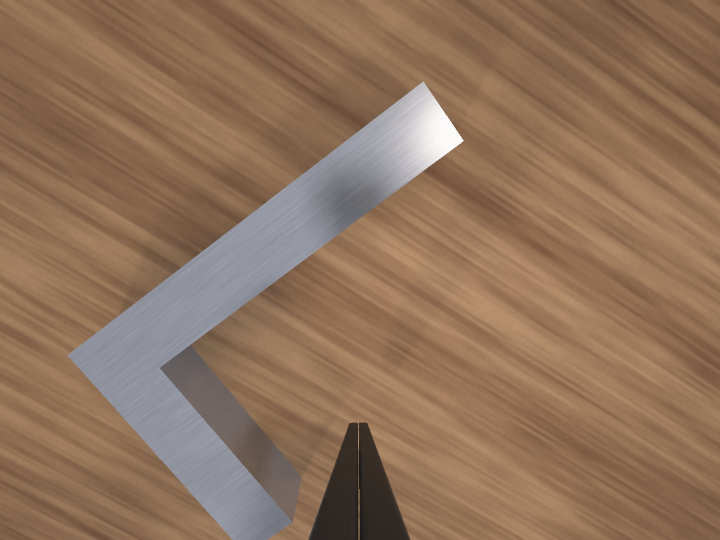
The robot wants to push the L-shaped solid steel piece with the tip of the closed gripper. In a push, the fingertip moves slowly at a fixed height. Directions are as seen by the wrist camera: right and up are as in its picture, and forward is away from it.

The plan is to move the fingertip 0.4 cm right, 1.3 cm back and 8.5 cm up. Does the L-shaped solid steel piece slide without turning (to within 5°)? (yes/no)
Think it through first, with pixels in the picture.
The push goes from (358, 432) to (373, 132).
In the picture, it goes mostly up.
The center of mass is at (248, 316).
The push's line passes right of the center of mass.
Pushing up, right of the center of mass, turns it counterclockwise.
Answer: no

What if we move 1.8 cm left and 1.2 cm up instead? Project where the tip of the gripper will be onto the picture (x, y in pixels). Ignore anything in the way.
(297, 391)

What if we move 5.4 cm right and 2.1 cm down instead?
(539, 503)

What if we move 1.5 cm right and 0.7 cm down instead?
(410, 456)

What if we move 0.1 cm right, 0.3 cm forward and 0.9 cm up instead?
(362, 399)
